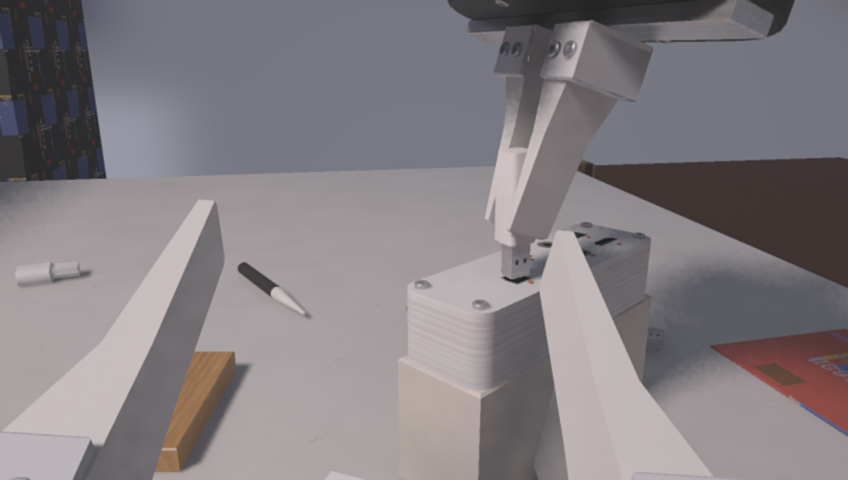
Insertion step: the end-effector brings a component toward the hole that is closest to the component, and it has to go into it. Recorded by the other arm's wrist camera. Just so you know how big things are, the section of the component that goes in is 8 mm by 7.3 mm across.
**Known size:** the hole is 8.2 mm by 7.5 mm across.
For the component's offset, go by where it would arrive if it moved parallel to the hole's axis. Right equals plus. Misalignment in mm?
-0.7 mm
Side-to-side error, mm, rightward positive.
-0.7 mm
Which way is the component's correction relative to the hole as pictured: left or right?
Right
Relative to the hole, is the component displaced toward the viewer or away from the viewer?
Toward the viewer
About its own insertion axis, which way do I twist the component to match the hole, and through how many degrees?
Counterclockwise, through 15.1 degrees.
